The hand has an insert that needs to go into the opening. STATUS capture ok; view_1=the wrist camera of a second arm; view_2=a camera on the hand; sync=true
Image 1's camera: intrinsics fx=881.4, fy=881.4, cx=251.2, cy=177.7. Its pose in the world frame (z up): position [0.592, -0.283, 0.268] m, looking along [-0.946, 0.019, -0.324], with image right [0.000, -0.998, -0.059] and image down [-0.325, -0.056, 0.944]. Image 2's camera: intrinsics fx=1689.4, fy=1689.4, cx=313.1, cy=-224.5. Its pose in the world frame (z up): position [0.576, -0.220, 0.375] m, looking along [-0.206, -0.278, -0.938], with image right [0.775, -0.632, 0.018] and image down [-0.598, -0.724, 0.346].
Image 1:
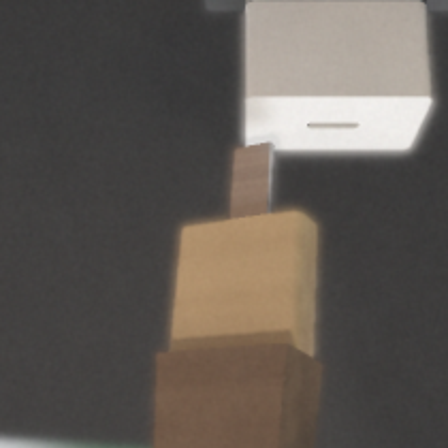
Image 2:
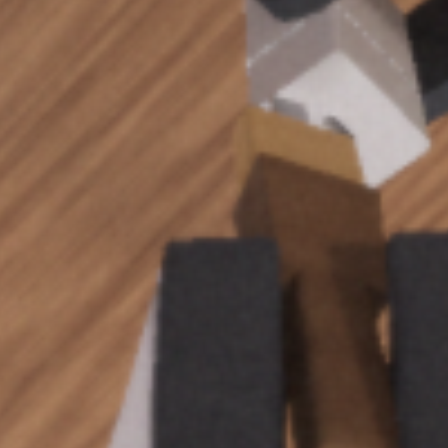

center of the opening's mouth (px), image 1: (333, 125)
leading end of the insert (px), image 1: (254, 146)
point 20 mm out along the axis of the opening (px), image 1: (341, 384)
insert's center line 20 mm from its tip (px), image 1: (237, 400)
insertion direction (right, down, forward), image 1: [0.00, -0.95, 0.33]
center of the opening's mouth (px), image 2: (340, 131)
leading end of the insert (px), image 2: (288, 103)
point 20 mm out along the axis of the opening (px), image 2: (357, 275)
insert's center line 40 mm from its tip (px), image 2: (336, 381)
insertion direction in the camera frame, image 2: [-0.06, -0.39, 0.92]
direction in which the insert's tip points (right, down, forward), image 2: [-0.10, -0.28, 0.96]
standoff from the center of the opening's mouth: 1 mm
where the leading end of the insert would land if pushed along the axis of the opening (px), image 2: (287, 94)
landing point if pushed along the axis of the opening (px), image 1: (254, 131)
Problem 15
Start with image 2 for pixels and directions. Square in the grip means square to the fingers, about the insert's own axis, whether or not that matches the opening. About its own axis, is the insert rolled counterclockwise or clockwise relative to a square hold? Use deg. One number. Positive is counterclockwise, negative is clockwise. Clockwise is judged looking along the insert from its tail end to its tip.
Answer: -24
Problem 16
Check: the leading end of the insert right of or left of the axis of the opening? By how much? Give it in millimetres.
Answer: left, 4 mm
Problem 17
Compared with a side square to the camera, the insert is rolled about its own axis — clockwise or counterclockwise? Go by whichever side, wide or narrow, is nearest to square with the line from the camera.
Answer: clockwise
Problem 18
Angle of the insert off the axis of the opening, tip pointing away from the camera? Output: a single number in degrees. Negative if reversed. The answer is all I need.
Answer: 6
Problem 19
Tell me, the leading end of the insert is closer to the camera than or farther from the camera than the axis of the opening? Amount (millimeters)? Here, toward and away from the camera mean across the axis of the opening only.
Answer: closer, 5 mm
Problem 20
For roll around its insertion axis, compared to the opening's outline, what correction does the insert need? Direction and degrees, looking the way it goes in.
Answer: Clockwise 28°
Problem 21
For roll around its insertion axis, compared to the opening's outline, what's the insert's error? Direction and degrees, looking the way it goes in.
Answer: Counterclockwise 28°
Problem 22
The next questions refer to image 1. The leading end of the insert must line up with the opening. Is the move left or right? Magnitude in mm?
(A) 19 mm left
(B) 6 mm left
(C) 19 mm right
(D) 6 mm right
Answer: D
